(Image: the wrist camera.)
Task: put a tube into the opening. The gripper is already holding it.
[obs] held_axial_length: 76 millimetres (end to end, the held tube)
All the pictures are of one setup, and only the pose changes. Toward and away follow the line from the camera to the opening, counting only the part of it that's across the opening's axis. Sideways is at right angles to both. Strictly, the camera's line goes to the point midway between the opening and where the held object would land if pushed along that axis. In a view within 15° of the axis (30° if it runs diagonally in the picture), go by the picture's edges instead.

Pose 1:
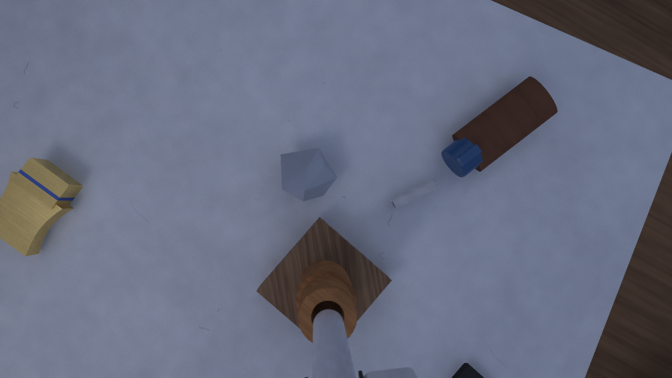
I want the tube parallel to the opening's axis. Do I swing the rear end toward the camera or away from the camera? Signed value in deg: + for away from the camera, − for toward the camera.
0

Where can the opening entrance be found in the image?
[327, 317]

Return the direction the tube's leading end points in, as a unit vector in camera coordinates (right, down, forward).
[-0.05, 0.02, 1.00]

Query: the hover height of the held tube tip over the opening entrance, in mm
10.0 mm

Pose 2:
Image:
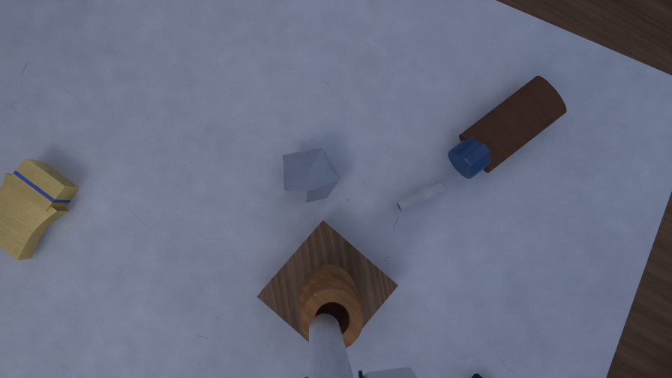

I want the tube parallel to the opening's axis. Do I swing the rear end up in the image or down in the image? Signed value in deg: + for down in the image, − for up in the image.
-1

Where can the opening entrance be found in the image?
[332, 320]

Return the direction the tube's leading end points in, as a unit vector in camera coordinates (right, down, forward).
[-0.07, 0.04, 1.00]

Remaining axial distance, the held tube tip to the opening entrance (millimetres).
Hard to tell when looking along the axis: roughly 0 to 13 mm. A side view would help.

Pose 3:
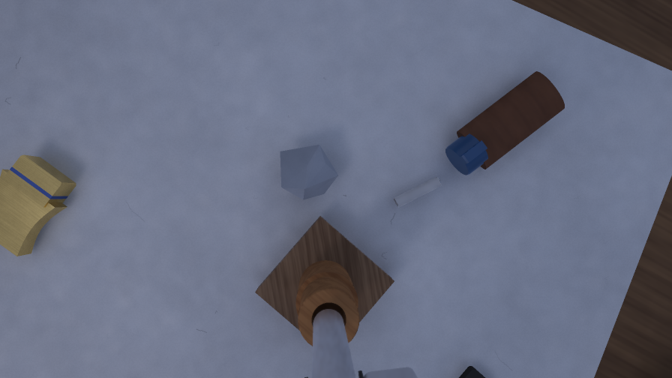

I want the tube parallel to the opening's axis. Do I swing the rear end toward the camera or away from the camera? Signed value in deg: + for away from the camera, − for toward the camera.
0

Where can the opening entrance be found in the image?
[328, 319]

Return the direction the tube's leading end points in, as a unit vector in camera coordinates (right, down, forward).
[-0.05, 0.02, 1.00]

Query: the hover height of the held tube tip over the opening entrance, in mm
3.1 mm

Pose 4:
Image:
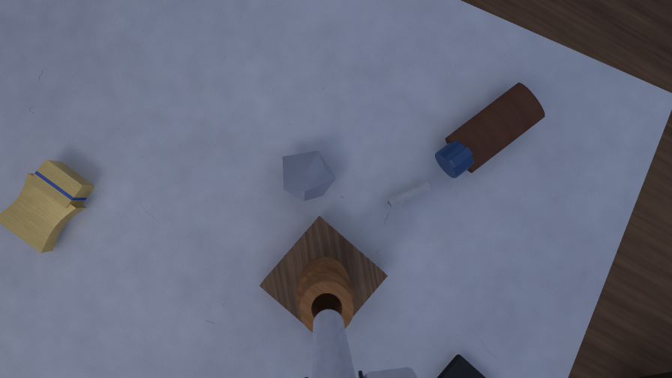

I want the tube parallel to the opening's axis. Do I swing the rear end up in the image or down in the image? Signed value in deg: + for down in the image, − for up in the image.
0

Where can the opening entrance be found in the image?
[326, 308]

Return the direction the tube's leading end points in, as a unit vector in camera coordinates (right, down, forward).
[-0.05, 0.02, 1.00]

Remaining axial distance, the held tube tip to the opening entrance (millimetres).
Hard to tell when looking along the axis: roughly 18 to 38 mm. A side view would help.

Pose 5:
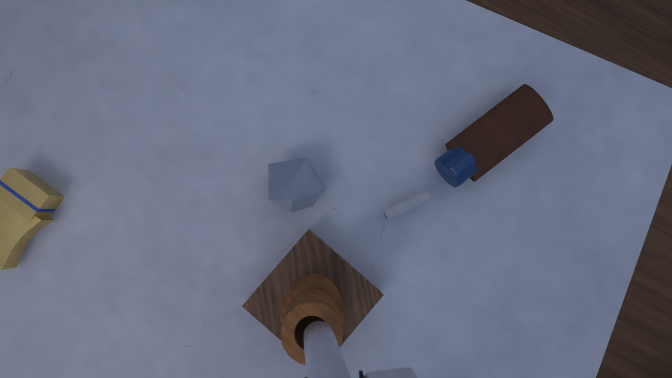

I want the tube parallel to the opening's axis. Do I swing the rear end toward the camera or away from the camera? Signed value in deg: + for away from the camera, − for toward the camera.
2

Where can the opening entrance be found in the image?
[311, 333]

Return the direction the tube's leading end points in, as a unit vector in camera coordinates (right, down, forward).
[-0.10, 0.09, 0.99]

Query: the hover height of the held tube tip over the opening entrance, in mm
0.5 mm

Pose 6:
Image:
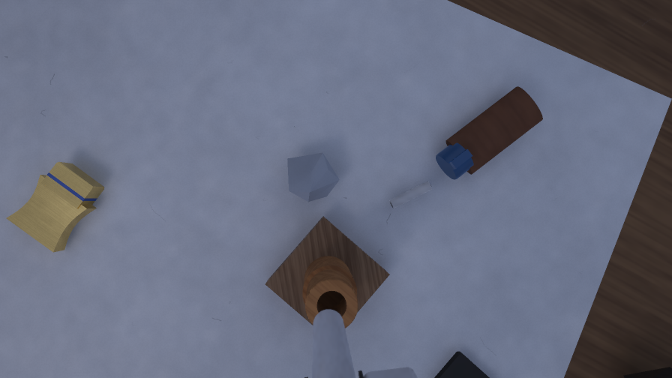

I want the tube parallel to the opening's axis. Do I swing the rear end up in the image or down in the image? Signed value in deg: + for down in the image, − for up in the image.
0

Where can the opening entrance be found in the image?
[331, 305]

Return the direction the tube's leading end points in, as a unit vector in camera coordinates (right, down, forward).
[-0.05, 0.02, 1.00]

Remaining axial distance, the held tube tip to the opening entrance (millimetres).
Hard to tell when looking along the axis: roughly 24 to 45 mm. A side view would help.

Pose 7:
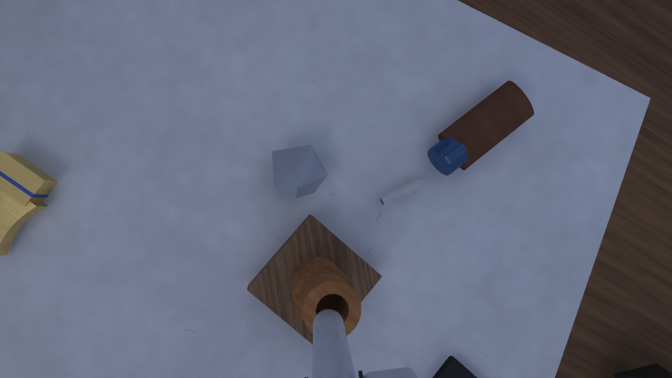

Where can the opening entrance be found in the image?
[332, 310]

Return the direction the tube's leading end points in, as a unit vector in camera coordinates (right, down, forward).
[-0.05, 0.02, 1.00]

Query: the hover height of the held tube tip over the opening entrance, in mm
9.6 mm

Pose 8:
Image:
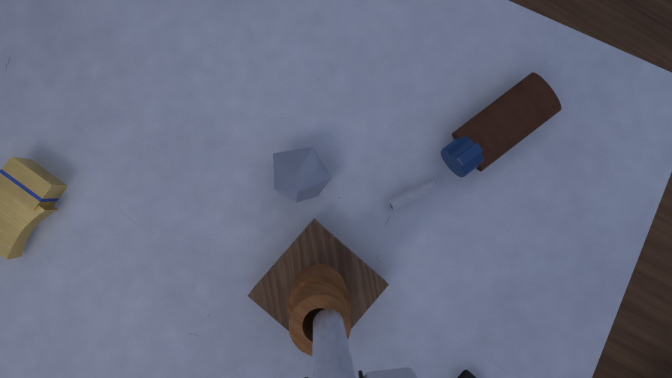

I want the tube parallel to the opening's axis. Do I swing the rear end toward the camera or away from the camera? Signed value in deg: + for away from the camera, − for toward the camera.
0

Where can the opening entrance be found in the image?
[320, 325]

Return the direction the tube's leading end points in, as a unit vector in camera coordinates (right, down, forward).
[-0.05, 0.02, 1.00]

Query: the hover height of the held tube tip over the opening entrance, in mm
0.8 mm
